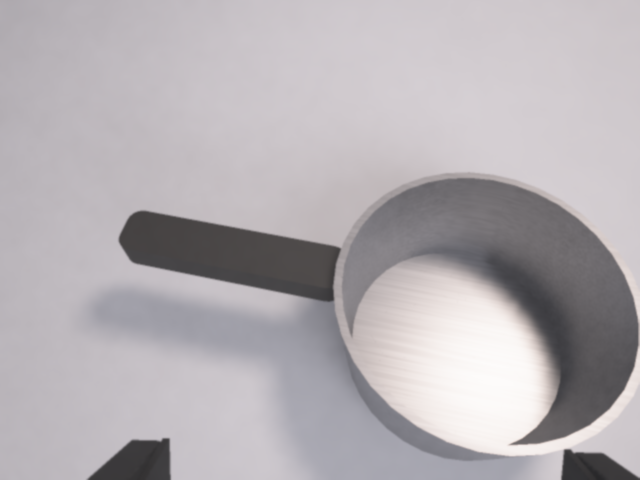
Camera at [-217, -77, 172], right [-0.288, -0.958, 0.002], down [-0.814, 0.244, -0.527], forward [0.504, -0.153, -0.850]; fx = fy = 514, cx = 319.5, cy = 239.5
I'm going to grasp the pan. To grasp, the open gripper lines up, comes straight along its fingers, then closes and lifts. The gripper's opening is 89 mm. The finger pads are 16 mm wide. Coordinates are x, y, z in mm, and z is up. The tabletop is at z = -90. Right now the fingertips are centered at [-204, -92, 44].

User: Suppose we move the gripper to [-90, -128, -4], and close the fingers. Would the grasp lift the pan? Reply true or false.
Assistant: false

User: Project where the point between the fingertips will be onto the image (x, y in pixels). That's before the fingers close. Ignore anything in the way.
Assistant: [346, 186]

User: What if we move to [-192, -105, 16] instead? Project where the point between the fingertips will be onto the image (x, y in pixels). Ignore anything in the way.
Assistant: [386, 430]

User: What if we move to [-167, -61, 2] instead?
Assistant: [228, 400]

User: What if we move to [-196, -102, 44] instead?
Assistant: [394, 425]

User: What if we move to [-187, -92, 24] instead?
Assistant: [338, 418]
